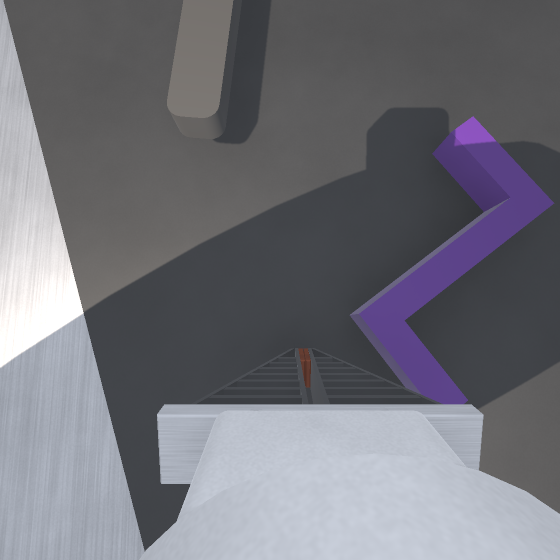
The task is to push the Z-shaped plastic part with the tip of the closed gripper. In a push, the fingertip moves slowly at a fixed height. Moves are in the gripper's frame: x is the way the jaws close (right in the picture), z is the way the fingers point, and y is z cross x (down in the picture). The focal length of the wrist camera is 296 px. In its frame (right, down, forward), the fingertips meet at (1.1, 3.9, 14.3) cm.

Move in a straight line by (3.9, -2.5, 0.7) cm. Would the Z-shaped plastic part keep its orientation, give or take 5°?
Yes

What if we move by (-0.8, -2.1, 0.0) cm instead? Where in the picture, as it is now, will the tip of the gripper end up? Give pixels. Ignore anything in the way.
(287, 316)
